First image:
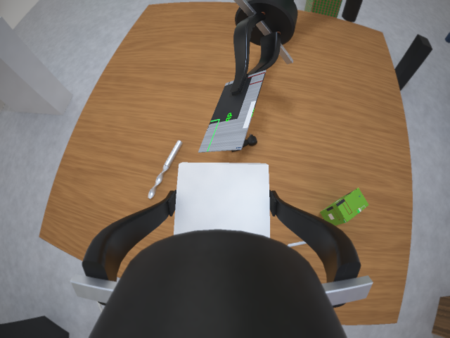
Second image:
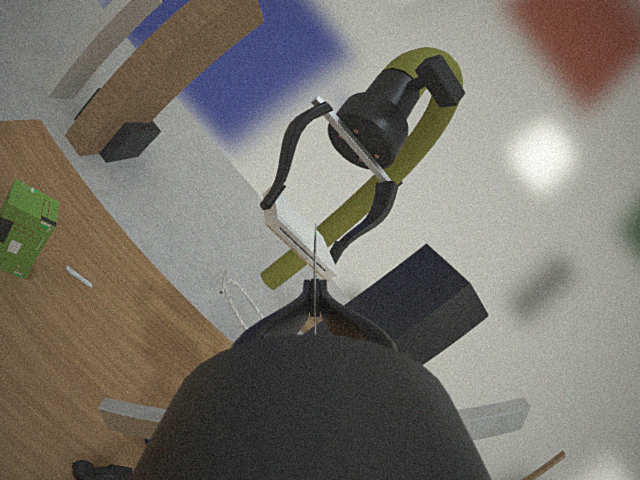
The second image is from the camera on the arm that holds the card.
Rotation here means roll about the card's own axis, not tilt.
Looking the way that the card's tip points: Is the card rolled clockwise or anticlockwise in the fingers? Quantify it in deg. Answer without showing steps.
0 deg
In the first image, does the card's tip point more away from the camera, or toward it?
Toward
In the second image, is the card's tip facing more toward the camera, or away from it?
Away
